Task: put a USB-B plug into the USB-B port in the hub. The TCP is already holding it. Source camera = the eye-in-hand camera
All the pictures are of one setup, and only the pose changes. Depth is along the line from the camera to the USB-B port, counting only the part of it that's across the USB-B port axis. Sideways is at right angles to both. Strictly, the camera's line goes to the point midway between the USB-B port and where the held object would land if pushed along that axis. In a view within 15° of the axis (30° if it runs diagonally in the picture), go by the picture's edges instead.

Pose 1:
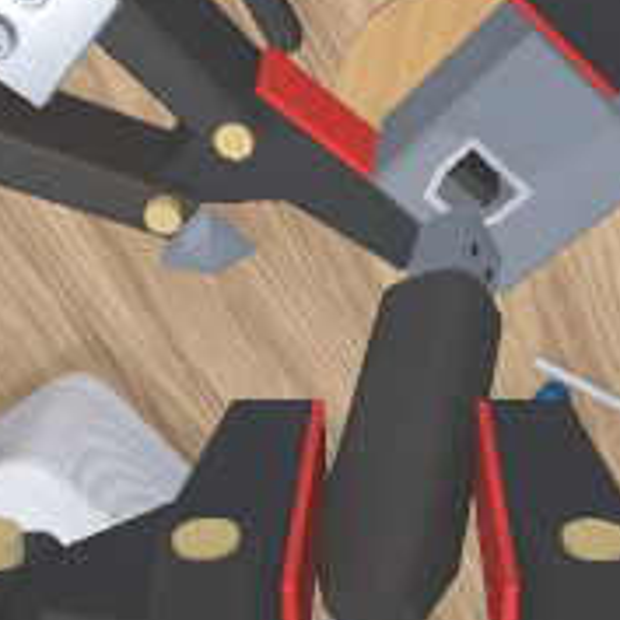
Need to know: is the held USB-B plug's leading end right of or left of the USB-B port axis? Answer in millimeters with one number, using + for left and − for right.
+1.4

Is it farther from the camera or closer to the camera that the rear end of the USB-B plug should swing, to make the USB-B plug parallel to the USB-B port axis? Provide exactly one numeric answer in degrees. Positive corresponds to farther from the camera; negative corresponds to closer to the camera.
-5
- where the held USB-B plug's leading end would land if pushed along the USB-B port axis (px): (462, 180)
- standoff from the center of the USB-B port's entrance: 11.9 mm

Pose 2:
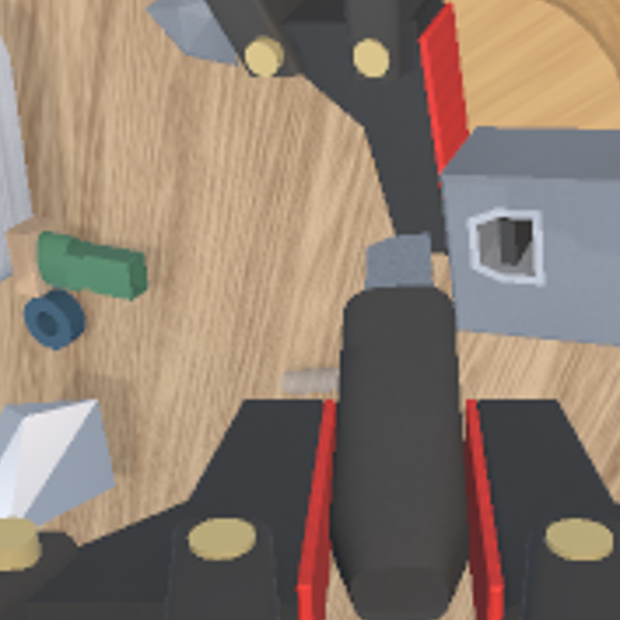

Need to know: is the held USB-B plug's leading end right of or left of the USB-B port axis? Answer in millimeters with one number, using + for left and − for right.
+9.5
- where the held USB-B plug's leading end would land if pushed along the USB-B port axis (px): (456, 189)
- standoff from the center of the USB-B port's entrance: 19.6 mm

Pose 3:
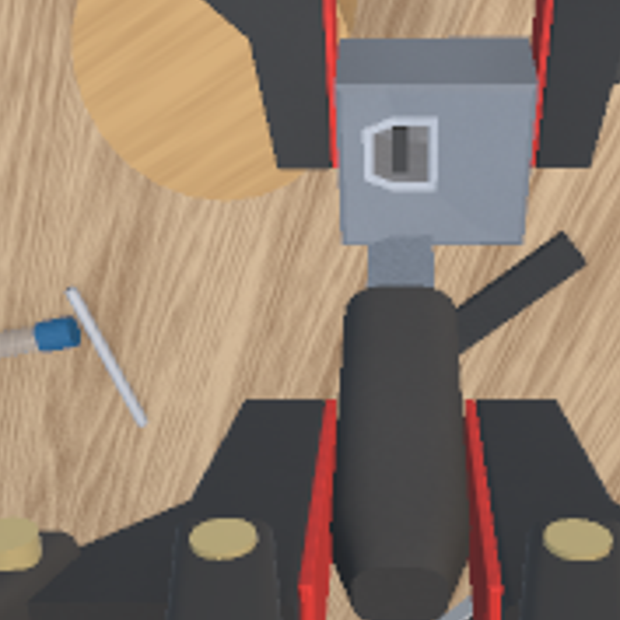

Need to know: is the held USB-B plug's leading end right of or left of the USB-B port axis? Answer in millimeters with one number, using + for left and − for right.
0.0

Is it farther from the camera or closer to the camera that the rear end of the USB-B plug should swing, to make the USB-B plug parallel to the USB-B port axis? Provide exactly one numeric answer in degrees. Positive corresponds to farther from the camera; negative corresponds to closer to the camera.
0
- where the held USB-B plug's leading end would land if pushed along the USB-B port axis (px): (400, 154)
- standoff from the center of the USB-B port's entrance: 27.0 mm

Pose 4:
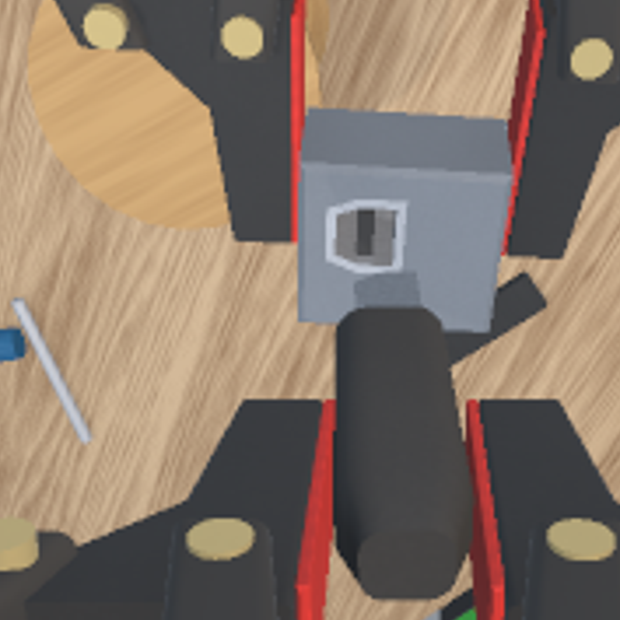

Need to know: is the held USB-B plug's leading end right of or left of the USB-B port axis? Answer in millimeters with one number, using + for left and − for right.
-2.8

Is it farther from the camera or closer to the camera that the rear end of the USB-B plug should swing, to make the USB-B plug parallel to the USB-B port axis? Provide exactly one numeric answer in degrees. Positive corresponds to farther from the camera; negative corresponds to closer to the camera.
+10
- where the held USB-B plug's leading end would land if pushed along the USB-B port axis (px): (386, 245)
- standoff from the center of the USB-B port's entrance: 12.8 mm

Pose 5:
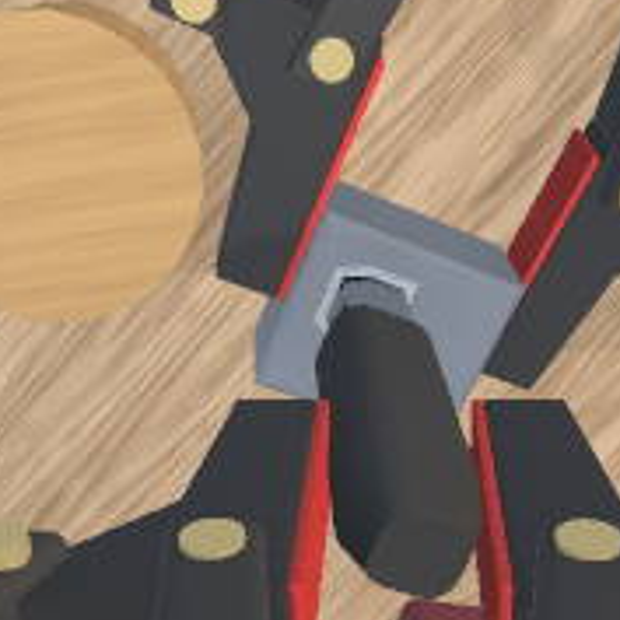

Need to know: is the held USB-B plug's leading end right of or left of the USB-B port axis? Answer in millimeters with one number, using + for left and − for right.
0.0

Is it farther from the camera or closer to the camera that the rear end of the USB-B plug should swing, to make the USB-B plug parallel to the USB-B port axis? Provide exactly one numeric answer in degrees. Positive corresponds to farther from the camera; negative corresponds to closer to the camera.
0
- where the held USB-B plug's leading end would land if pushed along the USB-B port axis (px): (362, 308)
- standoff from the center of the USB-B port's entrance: 1.0 mm

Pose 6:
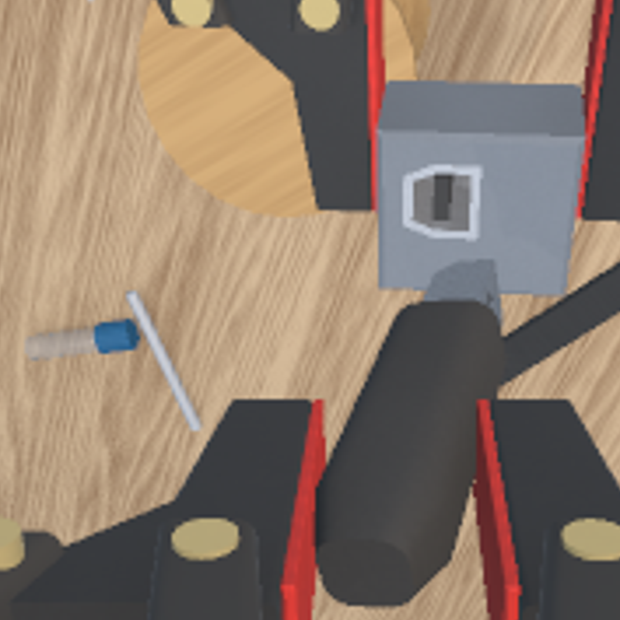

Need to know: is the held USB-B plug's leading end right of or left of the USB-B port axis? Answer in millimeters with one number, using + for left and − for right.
-4.3

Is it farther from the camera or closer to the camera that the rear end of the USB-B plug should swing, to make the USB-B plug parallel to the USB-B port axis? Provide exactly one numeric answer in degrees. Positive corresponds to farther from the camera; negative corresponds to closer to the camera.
+6
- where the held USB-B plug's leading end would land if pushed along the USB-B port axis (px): (474, 203)
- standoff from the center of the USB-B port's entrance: 20.3 mm

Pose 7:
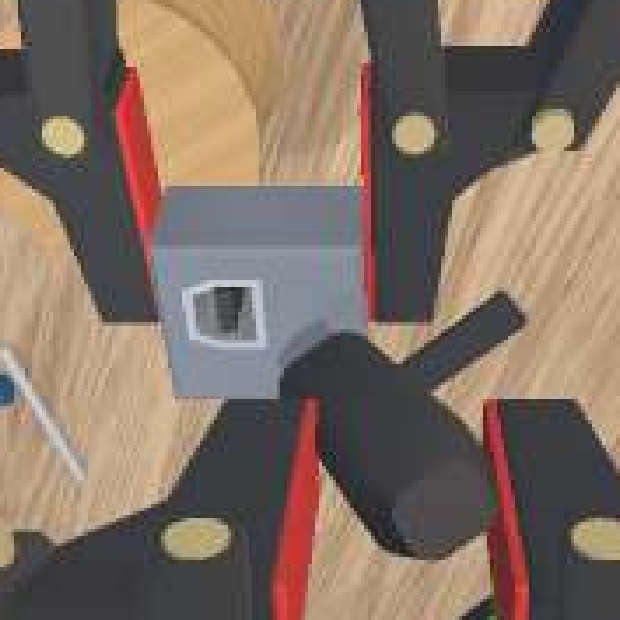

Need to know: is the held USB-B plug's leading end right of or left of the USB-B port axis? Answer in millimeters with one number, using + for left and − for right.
-11.6

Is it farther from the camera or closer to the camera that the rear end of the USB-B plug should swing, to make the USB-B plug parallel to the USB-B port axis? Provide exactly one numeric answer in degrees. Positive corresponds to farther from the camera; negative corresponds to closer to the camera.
+26
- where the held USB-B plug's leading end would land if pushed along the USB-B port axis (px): (316, 322)
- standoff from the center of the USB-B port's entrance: 8.0 mm

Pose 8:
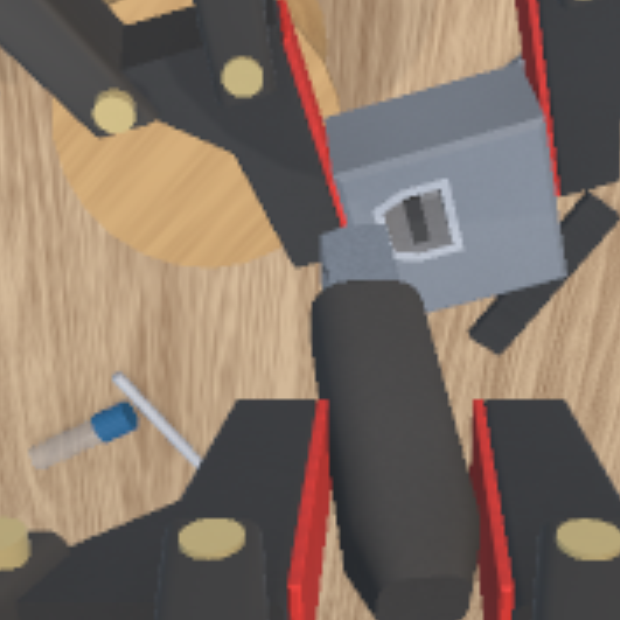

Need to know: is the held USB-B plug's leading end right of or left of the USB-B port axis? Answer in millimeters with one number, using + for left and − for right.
+8.4

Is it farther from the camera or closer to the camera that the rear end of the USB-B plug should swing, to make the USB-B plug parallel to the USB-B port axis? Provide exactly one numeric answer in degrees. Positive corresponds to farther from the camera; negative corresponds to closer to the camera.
-3
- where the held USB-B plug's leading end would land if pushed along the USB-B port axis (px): (343, 199)
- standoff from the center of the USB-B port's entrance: 12.2 mm
